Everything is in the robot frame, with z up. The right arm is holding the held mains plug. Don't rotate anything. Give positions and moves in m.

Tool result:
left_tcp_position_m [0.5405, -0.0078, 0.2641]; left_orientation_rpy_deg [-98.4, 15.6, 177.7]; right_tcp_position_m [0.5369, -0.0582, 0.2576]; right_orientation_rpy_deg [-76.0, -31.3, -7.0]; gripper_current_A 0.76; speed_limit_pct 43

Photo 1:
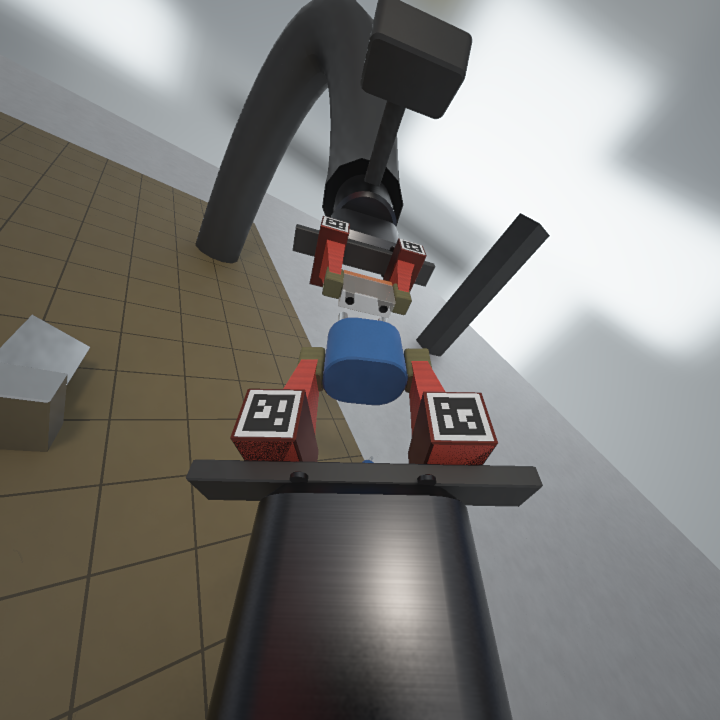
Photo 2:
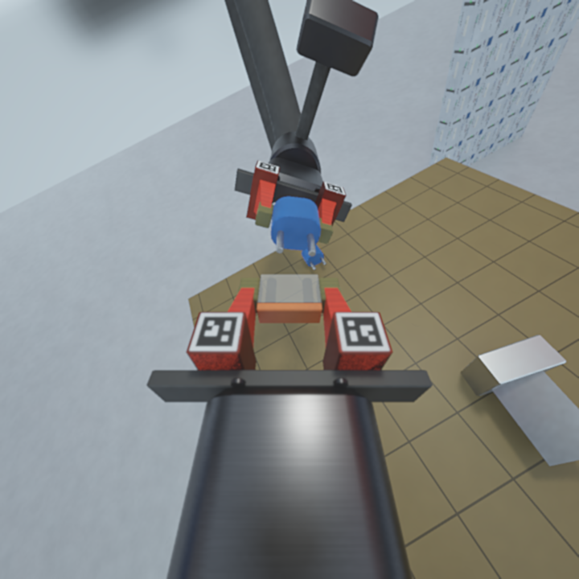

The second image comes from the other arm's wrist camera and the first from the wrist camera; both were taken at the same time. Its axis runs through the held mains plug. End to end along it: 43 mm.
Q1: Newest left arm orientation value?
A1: [-98.4, 15.6, 177.7]

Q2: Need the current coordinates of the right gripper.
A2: [0.5369, -0.0582, 0.2576]
